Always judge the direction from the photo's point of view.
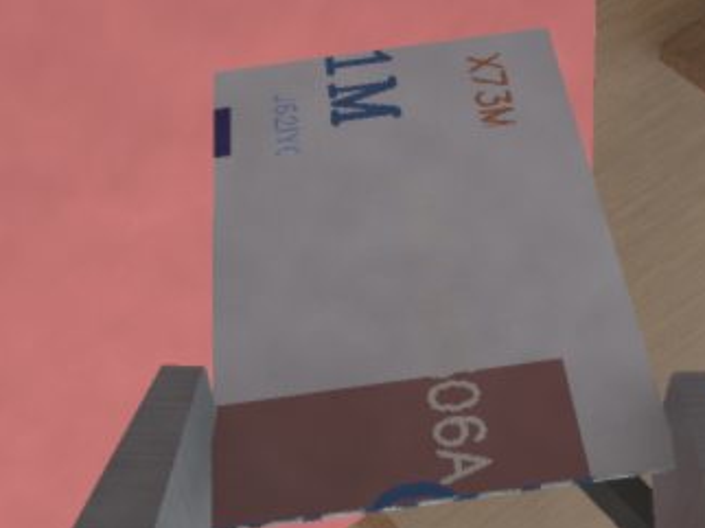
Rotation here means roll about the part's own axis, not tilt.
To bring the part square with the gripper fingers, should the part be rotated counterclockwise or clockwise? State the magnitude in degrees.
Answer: Clockwise, 5 degrees
